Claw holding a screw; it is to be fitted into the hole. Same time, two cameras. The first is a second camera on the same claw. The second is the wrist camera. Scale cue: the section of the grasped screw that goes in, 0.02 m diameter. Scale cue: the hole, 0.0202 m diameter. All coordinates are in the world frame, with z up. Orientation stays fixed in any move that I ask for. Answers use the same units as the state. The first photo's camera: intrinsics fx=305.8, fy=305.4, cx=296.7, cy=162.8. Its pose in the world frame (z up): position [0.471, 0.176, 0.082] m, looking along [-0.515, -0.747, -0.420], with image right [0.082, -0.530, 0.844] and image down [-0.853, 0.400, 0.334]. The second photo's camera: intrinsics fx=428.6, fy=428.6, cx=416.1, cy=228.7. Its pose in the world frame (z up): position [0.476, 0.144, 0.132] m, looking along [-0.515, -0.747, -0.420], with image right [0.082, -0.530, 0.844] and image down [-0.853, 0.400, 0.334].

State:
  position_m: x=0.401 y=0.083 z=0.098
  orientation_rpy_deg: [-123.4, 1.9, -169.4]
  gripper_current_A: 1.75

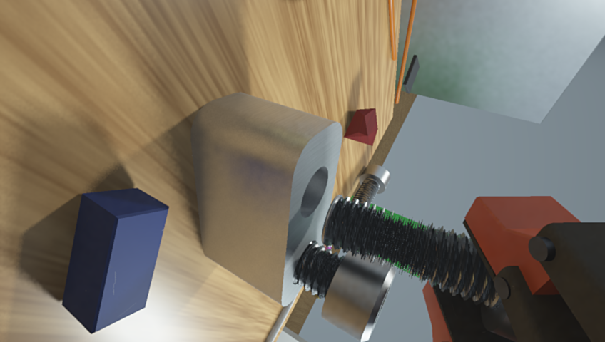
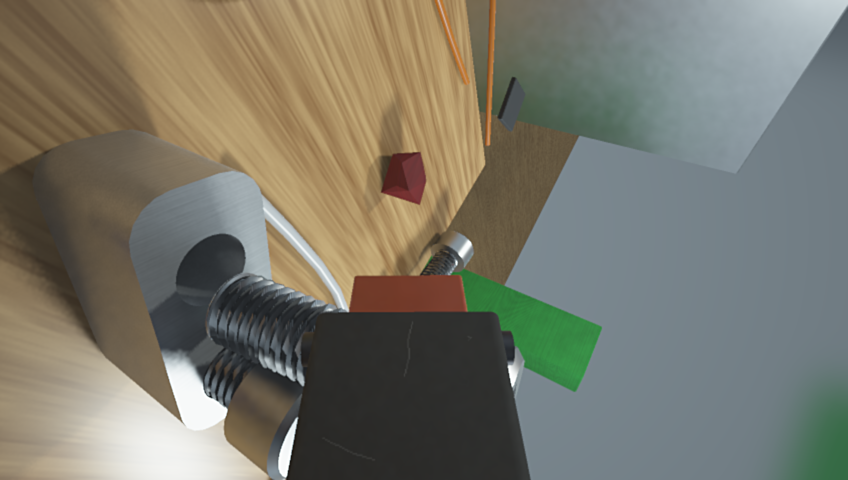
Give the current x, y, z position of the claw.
x=0.401 y=0.083 z=0.098
